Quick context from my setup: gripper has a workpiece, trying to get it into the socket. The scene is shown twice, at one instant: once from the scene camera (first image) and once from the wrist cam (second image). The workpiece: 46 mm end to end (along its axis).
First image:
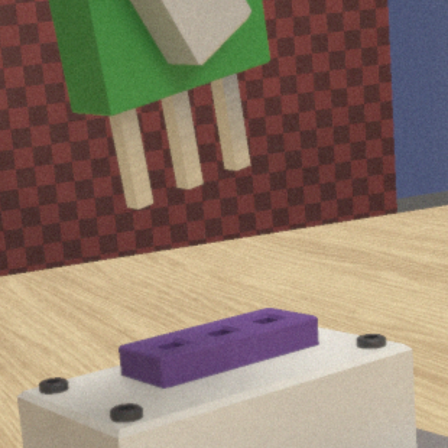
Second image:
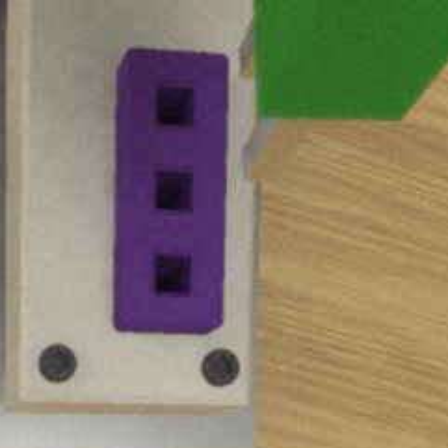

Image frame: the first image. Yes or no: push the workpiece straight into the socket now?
No. Swing the workpiece's back end 5° right and 10° farther from the camera, pivoting on its tip. Shift the workpiece 3.3 mm right and 2.5 mm farther from the camera. Then push it straight in.
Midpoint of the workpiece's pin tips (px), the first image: [190, 185]
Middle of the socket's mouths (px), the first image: [219, 330]
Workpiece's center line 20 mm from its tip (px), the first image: [172, 83]
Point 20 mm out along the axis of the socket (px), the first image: [211, 232]
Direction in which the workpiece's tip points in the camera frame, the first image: [0.21, 0.91, 0.36]
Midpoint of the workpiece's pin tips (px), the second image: [255, 64]
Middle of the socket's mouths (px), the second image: [176, 189]
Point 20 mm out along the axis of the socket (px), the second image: [224, 135]
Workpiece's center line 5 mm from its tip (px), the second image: [269, 34]
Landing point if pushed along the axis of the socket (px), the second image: [176, 160]
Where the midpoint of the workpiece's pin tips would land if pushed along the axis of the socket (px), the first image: [203, 334]
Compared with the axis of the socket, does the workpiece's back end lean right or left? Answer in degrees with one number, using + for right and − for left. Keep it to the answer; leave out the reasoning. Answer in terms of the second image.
-5
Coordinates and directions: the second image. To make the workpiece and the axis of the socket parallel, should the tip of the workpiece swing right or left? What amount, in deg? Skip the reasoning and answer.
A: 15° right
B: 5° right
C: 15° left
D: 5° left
D
